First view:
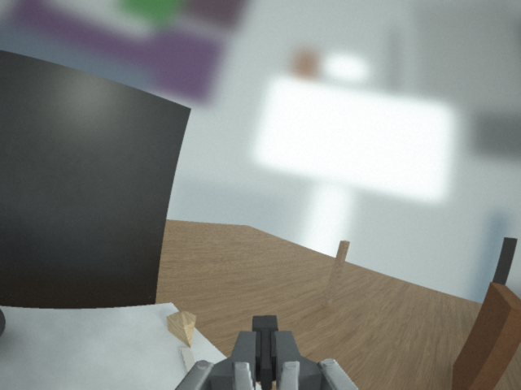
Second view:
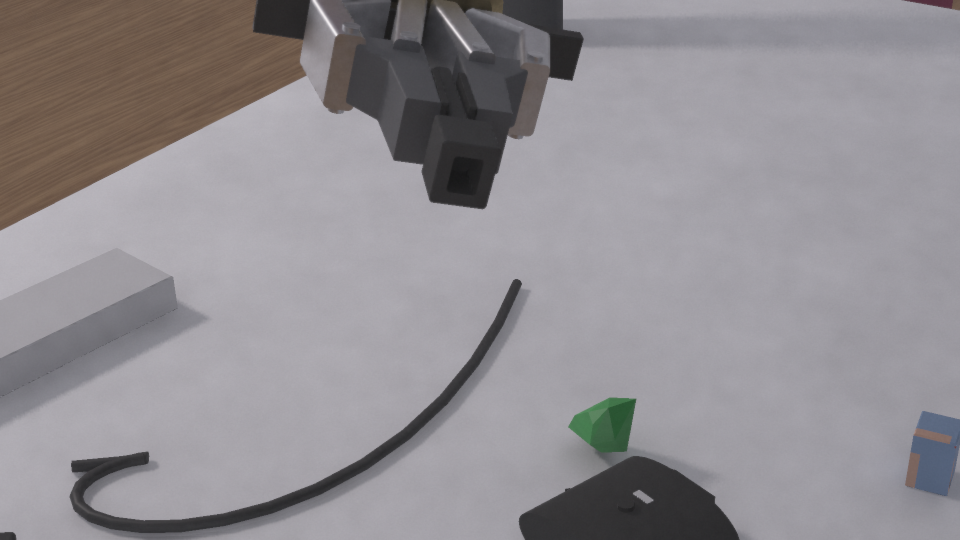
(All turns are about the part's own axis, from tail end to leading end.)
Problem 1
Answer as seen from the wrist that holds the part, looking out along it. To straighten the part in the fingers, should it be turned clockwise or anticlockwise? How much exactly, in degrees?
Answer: Clockwise, 0.7°
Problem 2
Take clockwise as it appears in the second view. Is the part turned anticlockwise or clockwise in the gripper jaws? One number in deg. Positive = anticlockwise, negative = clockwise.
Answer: -0.7
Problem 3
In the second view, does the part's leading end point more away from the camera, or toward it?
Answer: Toward
